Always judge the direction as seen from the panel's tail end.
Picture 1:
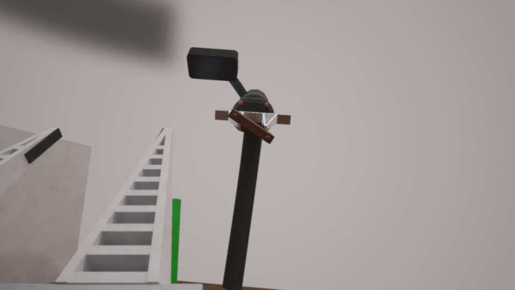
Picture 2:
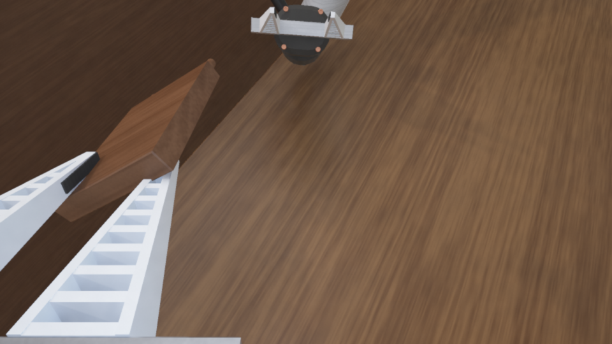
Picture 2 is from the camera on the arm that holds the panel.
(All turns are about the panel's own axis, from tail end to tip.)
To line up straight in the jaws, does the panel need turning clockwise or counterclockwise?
clockwise
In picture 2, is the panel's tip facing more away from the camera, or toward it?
away
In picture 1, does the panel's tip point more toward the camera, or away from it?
toward
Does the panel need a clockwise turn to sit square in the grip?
yes
